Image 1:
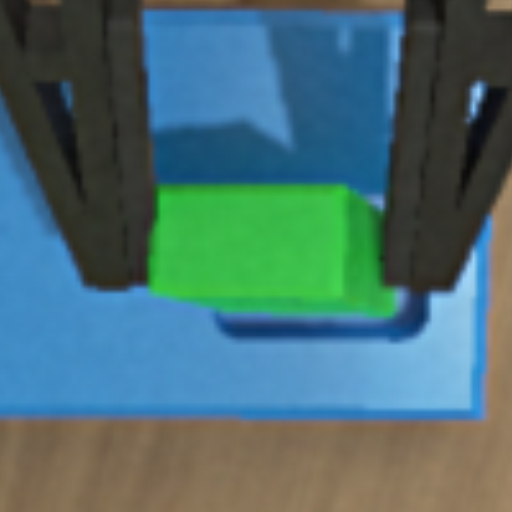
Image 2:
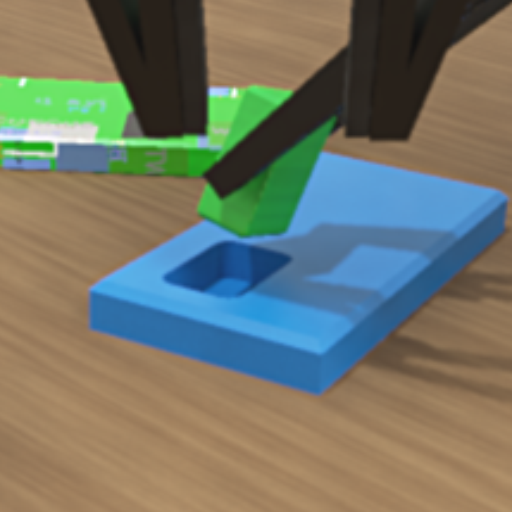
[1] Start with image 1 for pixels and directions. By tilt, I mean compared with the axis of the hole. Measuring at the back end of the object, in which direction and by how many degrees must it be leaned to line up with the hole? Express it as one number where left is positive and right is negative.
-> -16°
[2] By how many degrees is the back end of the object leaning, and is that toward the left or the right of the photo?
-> 16°, toward the left.
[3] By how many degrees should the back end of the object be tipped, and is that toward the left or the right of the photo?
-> 16°, toward the right.
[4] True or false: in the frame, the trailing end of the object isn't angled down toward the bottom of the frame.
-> True
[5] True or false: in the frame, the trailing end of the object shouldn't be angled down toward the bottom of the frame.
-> False
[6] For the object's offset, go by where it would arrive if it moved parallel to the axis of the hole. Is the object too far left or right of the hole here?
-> left
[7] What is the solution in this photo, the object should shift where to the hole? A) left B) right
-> B
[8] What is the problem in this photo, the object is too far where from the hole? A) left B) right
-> A
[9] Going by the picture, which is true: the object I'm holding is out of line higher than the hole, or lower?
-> higher
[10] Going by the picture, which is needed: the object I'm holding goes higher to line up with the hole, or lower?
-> lower
